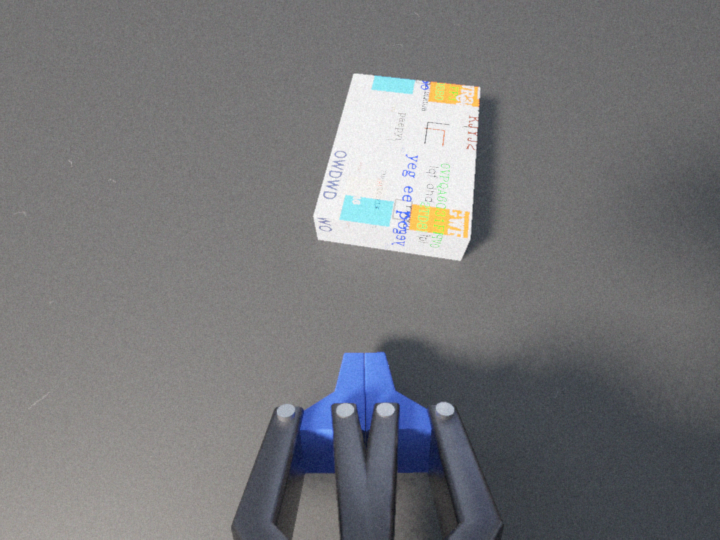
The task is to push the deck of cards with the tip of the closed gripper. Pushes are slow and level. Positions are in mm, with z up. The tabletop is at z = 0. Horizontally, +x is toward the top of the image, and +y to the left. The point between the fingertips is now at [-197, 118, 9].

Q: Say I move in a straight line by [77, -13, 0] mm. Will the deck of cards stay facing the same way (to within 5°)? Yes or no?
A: Yes
